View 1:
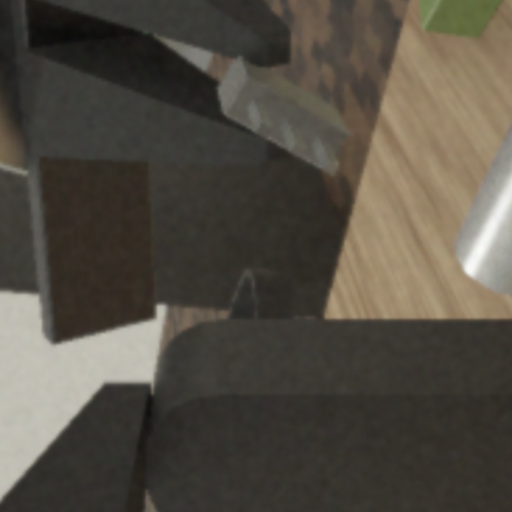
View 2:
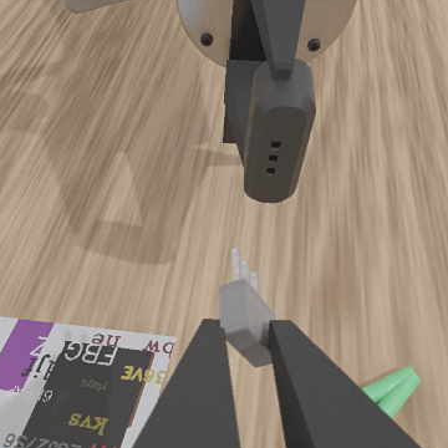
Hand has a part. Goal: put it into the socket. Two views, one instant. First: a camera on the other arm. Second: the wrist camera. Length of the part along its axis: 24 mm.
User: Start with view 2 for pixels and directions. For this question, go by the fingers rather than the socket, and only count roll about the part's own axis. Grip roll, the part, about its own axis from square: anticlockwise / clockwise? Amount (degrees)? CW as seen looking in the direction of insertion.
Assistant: Anticlockwise, 31°
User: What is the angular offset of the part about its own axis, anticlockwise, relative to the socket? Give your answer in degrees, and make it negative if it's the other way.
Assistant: 31
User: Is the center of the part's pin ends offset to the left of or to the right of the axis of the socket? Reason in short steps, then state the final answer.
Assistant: Tip at (245, 262), socket at (273, 159)
Gap along the axis ≈ 39.4 mm
Pushed straight in, it lands at (246, 142)
Its miss has a component of 26.9 px to the left
Scale that way ≈ 3.61 px/mm
Offset = 26.9 / 3.61 = 7.5 mm
Answer: Left
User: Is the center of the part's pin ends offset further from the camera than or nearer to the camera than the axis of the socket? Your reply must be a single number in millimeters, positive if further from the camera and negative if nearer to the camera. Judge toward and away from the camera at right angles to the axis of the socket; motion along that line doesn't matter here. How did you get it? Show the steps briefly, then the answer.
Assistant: View 2: tip at (245, 262), socket at (273, 159)
View 1: tip at (297, 149), socket at (365, 368)
Let g be the gap along the axis, d the offset away from view 2's camera, and s the offset to the right in view 2
s ≈ -7.4 mm
In view 2 it looks 23.3 mm out along the axis: 0.71 g + 0.7 d + 0.02 s = 23.3
In view 1 it looks -4.0 mm across the axis (right is positive): 0.95 d - 0.31 s = -4.0
Solving: g = 39.6 mm, d = -6.6 mm
Answer: -6.6
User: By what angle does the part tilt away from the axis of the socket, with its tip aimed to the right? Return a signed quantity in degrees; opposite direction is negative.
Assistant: -3
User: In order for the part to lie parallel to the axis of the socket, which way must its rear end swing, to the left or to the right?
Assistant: Left
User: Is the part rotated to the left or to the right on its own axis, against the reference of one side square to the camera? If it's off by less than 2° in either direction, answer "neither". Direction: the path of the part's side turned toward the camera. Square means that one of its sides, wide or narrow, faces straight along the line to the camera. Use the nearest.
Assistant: Left
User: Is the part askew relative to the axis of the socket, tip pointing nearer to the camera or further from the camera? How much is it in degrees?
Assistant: Further, 5°
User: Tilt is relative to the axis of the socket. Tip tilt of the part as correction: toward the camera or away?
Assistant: As correction, the tip should be tilted 5° toward the camera.
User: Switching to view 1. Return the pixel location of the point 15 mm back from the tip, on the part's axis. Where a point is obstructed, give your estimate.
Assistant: (283, 115)
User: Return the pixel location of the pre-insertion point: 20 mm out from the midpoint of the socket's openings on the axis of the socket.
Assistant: (351, 278)
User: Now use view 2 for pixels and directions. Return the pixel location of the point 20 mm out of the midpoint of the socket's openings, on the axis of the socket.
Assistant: (275, 214)
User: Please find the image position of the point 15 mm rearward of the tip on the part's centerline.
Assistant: (249, 315)
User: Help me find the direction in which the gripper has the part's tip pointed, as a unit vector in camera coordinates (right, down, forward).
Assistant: [-0.01, -0.81, 0.59]
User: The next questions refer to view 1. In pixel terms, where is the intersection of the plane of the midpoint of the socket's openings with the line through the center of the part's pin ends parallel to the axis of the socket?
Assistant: (312, 295)
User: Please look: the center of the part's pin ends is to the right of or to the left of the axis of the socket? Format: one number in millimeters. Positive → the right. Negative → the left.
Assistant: -4.3
